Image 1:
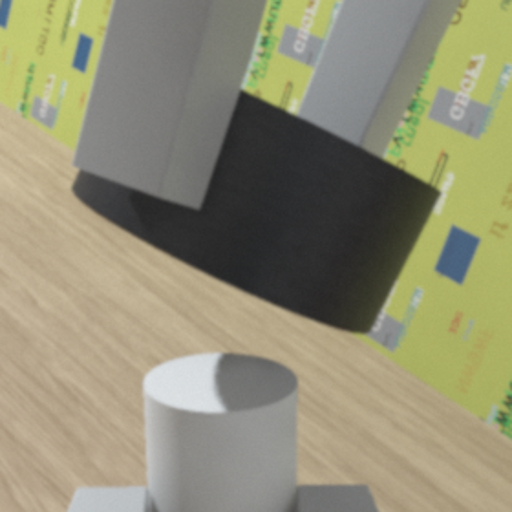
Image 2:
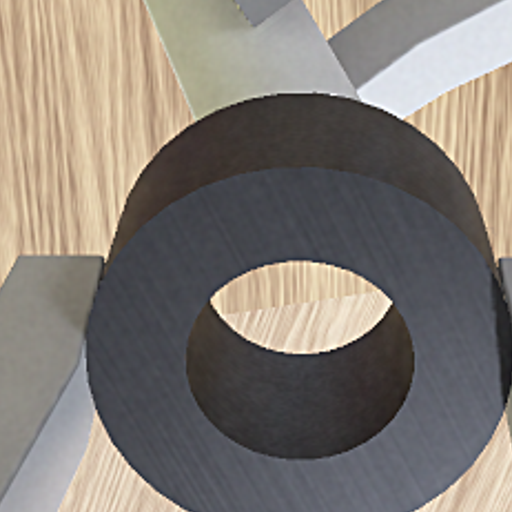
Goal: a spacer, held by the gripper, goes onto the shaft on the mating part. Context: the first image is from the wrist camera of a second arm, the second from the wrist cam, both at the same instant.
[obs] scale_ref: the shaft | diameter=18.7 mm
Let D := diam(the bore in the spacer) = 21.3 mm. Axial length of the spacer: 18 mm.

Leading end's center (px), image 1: (221, 259)
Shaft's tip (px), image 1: (220, 380)
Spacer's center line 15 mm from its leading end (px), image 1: (275, 145)
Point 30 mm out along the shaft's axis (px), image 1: (216, 131)
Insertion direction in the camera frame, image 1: [0.02, 0.94, 0.34]
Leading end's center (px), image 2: (301, 266)
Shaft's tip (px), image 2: (300, 158)
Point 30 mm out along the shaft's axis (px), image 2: (402, 361)
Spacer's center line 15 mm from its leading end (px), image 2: (300, 344)
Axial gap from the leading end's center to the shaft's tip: 13.8 mm
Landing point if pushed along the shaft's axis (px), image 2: (261, 179)
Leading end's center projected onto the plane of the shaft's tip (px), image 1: (223, 365)
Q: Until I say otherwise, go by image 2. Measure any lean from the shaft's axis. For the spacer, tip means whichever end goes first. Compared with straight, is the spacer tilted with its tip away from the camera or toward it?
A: It's tilted with its tip away from the camera.
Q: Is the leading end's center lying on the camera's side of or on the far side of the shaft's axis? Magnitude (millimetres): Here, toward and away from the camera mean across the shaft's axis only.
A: Far side, 0.4 mm
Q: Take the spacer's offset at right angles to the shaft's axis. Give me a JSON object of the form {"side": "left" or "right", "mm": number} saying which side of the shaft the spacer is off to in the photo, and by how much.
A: {"side": "left", "mm": 5.1}
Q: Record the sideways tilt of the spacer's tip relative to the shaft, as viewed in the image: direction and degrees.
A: Right, 12°
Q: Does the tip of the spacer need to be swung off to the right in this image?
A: No.
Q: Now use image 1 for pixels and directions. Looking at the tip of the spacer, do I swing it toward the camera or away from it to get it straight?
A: Away
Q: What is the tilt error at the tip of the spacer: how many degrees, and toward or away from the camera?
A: 9° toward the camera
